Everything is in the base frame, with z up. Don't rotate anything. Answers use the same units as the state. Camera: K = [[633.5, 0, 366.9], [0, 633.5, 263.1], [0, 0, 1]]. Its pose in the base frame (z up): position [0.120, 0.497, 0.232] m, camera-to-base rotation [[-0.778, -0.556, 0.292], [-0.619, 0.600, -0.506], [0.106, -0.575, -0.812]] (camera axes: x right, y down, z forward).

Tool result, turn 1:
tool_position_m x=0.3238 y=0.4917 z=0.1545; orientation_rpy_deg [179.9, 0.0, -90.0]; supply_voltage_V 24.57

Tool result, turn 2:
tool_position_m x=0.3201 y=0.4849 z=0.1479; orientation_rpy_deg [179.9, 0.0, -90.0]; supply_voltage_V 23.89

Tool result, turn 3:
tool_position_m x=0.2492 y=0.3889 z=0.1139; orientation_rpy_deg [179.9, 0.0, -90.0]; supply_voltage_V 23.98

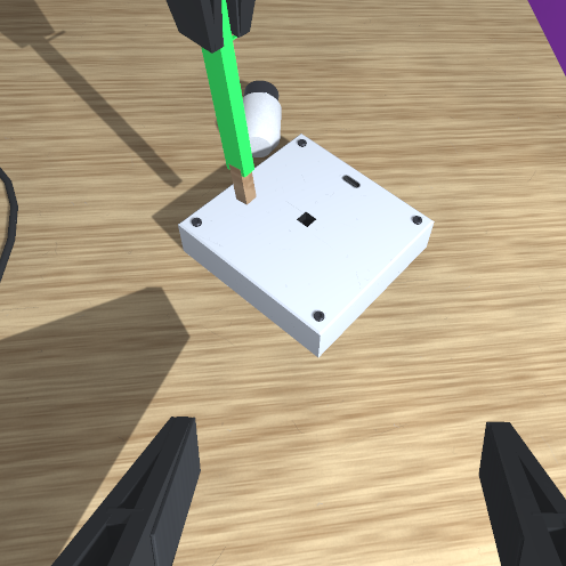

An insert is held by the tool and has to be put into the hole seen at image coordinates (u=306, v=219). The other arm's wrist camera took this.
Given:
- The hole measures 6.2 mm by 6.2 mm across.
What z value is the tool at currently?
0.1139 m
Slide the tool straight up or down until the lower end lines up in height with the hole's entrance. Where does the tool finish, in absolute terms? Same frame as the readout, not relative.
x=0.2492 y=0.3889 z=0.0891
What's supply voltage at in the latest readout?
23.98 V
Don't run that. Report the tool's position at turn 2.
x=0.3201 y=0.4849 z=0.1479
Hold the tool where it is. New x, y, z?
x=0.2492 y=0.3889 z=0.1139
